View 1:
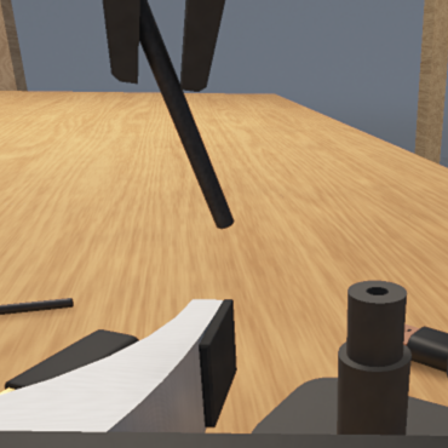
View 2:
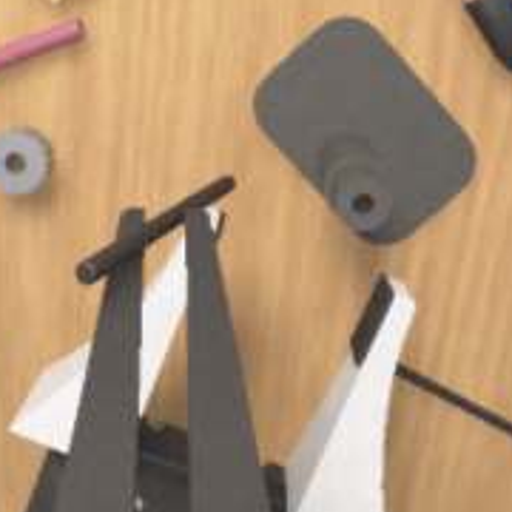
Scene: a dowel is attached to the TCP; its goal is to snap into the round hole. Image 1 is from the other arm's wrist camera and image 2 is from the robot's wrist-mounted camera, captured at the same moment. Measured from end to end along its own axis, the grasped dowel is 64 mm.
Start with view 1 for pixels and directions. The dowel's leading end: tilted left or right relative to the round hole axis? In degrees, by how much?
right, 17°
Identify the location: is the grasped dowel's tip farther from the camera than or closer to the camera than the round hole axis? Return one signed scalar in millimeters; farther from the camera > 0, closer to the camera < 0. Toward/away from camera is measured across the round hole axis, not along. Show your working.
View 1: leading end at [226, 225], round hole at [377, 291]
View 2: leading end at [228, 182], round hole at [363, 203]
Let g be the gap along the axis, d the offset away from view 1's camera, and s the offset to the right in view 1
s ≈ -33.3 mm
In view 1 it looks 12.6 mm out along the axis: 0.92 g + 0.38 d + 0.05 s = 12.6
In view 2 it looks -15.5 mm out along the axis: 0.28 g - 0.73 d + 0.62 s = -15.5
Solving: g = 15.9 mm, d = -1.0 mm
Answer: -1.0
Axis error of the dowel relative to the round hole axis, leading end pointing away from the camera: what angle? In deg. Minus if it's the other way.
6
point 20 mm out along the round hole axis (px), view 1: [381, 206]
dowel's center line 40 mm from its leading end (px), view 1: [145, 26]
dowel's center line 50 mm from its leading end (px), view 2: [125, 248]
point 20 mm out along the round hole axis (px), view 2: [372, 227]
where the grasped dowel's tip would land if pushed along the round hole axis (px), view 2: [231, 167]
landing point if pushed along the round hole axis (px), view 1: [230, 294]
